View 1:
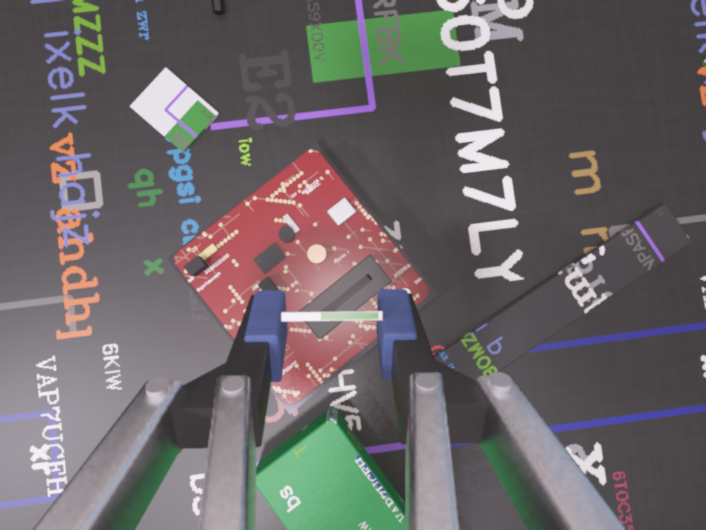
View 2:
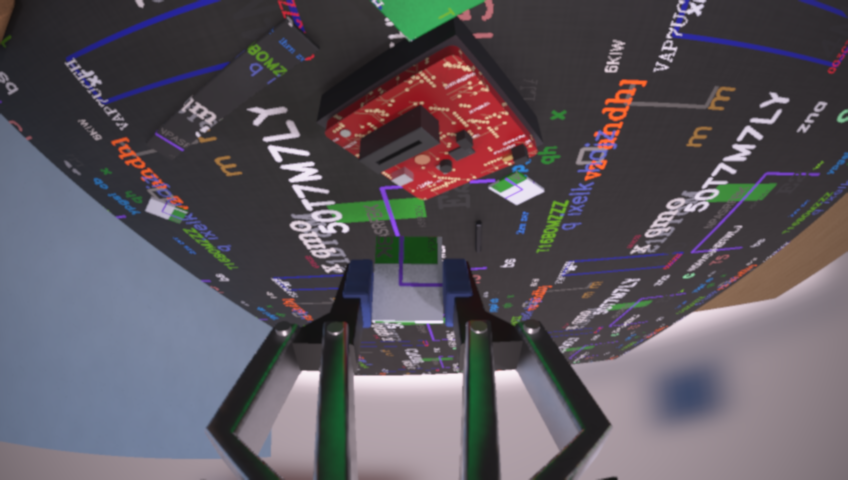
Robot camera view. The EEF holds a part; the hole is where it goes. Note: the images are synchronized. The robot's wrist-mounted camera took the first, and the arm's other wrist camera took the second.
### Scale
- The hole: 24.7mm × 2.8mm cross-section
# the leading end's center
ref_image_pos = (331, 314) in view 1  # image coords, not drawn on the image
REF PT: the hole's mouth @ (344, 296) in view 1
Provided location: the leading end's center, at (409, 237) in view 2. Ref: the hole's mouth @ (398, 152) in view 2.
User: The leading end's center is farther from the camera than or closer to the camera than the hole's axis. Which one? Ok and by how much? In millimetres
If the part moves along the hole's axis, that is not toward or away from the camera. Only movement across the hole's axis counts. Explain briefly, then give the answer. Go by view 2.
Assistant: Leading end at (409, 237), hole at (398, 152)
Gap along the axis ≈ 43.9 mm
Pushed straight in, it lands at (408, 144)
Its miss has a component of 8.3 px closer to the camera
Scale that way ≈ 1.47 px/mm
Offset = 8.3 / 1.47 = 5.6 mm
Final answer: 5.6 mm closer
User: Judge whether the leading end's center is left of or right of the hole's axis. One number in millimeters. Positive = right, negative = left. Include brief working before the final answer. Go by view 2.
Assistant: Leading end at (409, 237), hole at (398, 152)
Gap along the axis ≈ 43.9 mm
Pushed straight in, it lands at (408, 144)
Its miss has a component of 10.6 px right
Scale that way ≈ 2.34 px/mm
Offset = 10.6 / 2.34 = 4.5 mm
Final answer: 4.5
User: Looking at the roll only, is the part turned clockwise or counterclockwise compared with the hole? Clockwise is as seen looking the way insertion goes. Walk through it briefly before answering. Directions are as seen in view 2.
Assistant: Across its leading end, its midline runs from (376, 236) to (441, 237)
Matched to the hole, that would run from (384, 245) to (435, 228)
So it's rolled about 38° clockwise
Final answer: clockwise
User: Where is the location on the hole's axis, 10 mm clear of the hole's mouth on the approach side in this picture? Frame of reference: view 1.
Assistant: (345, 296)
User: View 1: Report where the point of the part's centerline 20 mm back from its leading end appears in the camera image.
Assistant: (331, 315)
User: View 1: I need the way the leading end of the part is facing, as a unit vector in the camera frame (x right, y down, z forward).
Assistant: [-0.05, 0.08, 1.00]
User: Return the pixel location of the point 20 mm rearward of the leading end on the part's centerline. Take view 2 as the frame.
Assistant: (408, 288)
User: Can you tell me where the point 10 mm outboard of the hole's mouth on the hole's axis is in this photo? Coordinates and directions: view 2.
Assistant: (397, 171)
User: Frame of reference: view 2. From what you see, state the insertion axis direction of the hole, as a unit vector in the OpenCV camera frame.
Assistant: [-0.02, -0.89, 0.45]
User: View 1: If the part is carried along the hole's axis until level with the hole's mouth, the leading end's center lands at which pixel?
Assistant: (332, 311)
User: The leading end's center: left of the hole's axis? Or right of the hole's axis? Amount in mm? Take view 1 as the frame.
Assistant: 4.6 mm left
